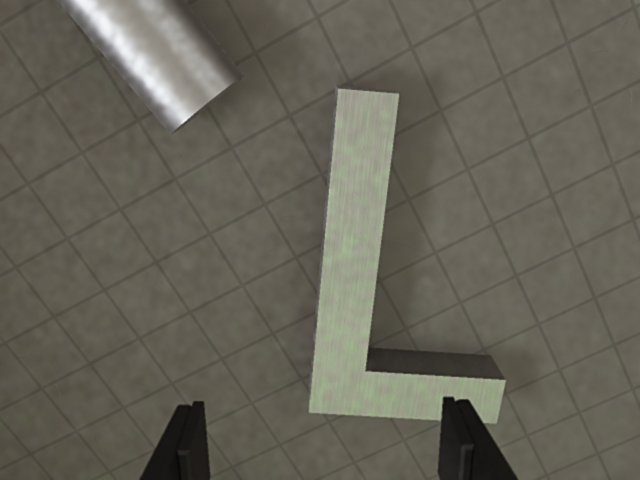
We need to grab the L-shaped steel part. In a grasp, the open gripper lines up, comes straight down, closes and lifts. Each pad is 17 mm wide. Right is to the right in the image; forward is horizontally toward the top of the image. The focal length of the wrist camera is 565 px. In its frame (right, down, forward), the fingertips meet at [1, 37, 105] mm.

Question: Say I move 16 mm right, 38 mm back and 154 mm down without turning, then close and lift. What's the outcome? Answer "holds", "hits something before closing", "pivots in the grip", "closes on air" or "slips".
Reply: holds

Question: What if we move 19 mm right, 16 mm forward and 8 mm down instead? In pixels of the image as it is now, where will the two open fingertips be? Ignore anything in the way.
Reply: [307, 338] and [533, 334]

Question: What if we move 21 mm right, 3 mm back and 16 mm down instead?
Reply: [320, 403] and [520, 399]

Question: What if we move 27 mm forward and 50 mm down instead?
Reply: [234, 223] and [403, 221]

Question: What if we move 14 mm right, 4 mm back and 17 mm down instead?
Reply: [288, 401] and [485, 398]

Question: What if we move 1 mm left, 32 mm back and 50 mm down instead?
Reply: [239, 417] and [388, 415]

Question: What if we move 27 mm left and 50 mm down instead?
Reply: [139, 318] and [299, 316]

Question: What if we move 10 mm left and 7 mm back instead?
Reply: [159, 469] and [386, 464]
